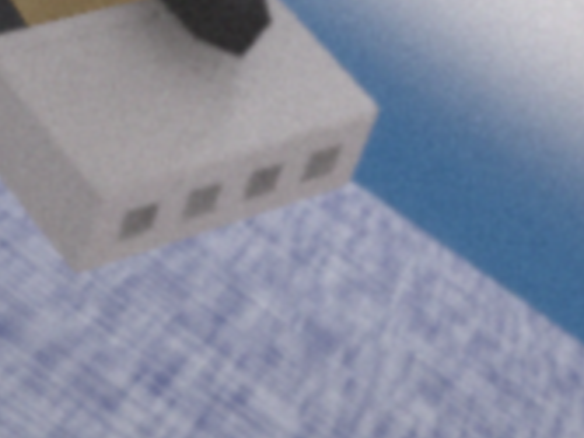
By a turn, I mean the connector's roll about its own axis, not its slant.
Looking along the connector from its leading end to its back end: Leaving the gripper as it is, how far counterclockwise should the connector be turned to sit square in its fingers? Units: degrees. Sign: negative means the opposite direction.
-32

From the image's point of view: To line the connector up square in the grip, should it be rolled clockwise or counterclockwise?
Clockwise

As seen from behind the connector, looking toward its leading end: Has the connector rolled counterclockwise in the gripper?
No

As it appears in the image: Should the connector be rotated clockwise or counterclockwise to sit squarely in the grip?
Clockwise
